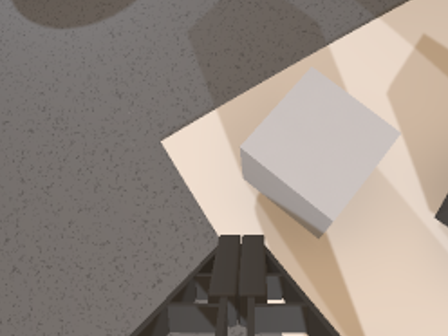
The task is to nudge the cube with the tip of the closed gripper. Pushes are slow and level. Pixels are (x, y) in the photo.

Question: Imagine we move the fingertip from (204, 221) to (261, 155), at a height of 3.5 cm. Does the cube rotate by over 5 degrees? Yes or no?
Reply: Yes
